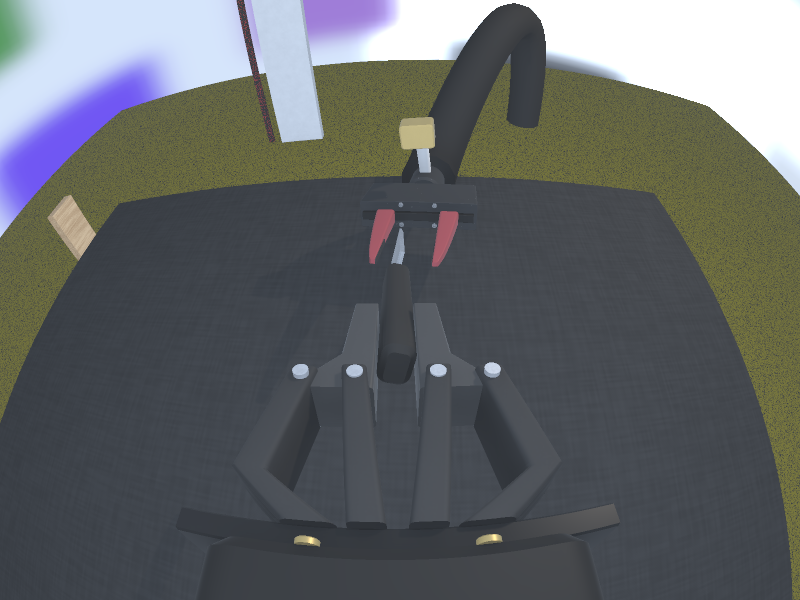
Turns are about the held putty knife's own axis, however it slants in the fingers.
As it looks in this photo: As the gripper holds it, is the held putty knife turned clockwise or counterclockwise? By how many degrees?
clockwise, 13.4°
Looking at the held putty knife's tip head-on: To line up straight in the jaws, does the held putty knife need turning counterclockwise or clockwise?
clockwise
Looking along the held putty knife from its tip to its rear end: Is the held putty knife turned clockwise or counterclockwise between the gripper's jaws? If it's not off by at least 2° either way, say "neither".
counterclockwise
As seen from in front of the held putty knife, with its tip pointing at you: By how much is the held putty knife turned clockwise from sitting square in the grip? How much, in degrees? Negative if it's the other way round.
-13.4
